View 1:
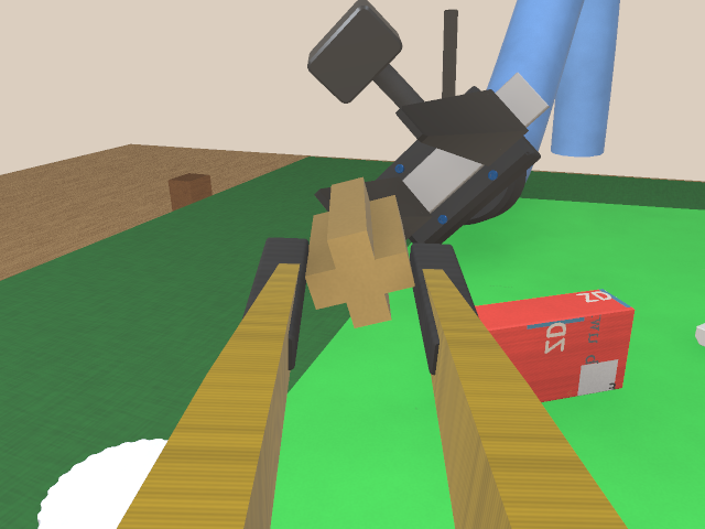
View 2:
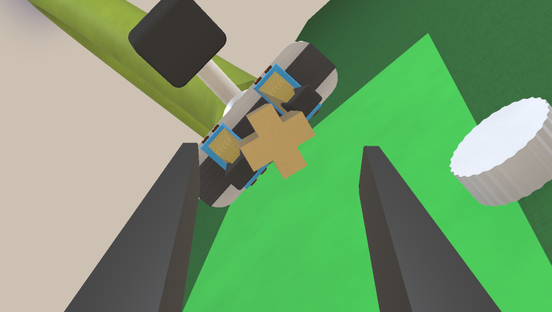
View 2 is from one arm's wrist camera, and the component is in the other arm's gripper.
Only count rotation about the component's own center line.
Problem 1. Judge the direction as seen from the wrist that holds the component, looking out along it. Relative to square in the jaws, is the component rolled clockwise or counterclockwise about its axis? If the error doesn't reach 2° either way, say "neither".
counterclockwise
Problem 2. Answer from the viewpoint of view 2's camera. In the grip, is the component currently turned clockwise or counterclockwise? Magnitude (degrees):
clockwise, 17.5°
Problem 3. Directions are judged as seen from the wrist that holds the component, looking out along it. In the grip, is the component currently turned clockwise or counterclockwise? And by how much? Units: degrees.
counterclockwise, 17.5°
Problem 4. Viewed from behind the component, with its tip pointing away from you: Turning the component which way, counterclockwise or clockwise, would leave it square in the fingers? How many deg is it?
clockwise, 17.5°
